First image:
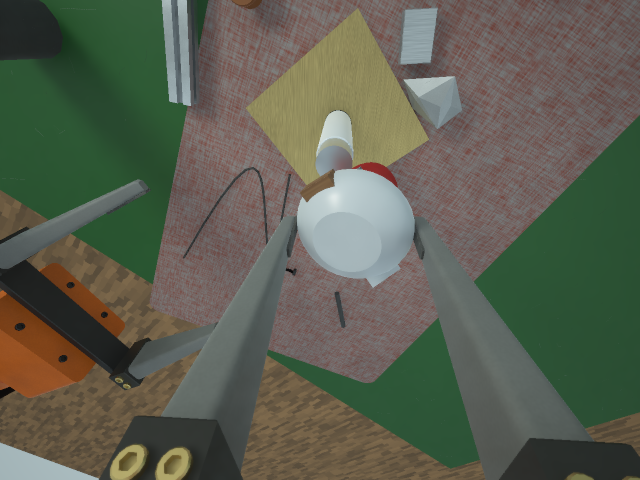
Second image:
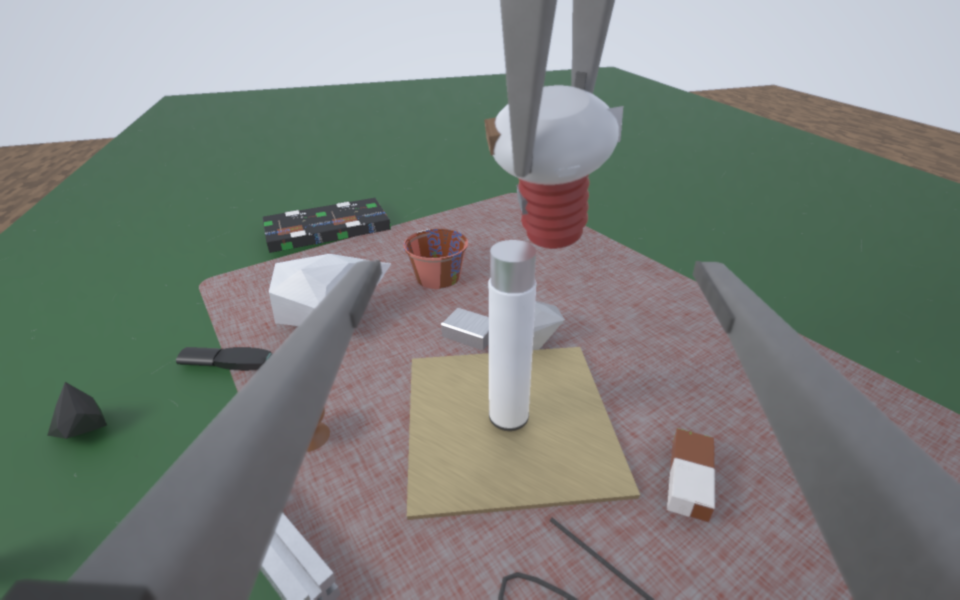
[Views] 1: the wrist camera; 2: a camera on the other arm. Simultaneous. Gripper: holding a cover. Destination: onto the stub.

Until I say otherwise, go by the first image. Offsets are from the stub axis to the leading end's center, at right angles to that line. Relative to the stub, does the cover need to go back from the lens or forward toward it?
Forward toward the lens, 14 mm.

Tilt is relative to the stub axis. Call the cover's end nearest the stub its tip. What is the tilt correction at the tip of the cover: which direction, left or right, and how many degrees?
Left, 13.5°

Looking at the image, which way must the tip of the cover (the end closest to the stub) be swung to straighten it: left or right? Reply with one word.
left

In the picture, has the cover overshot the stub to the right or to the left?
It has overshot to the right.
